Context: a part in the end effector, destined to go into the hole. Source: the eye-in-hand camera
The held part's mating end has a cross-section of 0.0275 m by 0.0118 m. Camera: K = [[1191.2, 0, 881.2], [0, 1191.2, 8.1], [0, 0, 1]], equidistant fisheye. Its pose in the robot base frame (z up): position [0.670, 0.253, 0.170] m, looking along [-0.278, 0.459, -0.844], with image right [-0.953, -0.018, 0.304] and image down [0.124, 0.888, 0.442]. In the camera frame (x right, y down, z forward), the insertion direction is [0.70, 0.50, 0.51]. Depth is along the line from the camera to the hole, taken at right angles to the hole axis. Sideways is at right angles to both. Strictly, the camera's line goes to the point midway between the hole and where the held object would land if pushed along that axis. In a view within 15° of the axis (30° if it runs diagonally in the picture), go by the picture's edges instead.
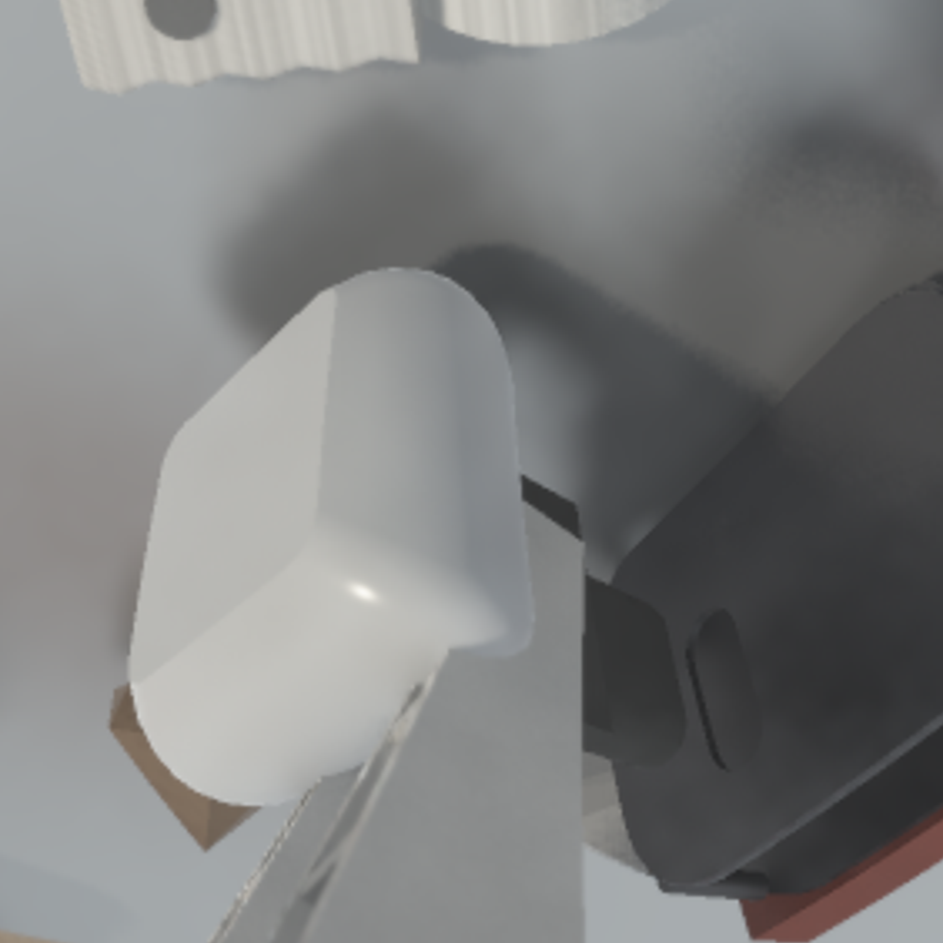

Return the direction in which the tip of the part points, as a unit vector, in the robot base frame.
[-0.62, 0.78, 0.01]
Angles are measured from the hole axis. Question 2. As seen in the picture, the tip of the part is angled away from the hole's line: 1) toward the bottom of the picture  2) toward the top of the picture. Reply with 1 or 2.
1
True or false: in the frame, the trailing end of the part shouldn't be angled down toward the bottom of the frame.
False
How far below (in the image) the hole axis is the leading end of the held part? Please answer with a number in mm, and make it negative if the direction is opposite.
2.4
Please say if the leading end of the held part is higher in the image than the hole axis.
No
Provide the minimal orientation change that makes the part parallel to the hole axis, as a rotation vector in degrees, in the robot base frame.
[0, 0, 10]
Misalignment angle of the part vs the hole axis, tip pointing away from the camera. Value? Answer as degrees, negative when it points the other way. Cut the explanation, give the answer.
7.4
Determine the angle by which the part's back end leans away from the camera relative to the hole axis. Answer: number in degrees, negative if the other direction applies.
-7.4
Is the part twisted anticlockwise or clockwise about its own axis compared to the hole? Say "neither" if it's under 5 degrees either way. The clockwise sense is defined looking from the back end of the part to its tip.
neither
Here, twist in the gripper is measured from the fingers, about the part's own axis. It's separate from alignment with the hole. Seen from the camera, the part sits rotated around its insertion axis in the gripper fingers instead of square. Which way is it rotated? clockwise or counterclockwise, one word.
clockwise
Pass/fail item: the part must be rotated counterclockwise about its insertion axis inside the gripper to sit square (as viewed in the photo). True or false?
True
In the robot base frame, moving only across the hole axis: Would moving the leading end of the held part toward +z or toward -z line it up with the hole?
-z
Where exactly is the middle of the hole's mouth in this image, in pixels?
[722, 686]
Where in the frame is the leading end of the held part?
[647, 686]
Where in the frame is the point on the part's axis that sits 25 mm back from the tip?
[511, 629]
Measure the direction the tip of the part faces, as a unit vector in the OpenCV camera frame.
[0.58, 0.62, 0.52]
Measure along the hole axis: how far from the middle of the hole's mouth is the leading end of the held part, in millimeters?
12.7 mm
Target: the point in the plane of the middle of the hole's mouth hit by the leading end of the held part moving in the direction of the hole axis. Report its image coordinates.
[718, 701]
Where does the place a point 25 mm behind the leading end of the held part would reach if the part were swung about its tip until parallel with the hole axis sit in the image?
[493, 645]
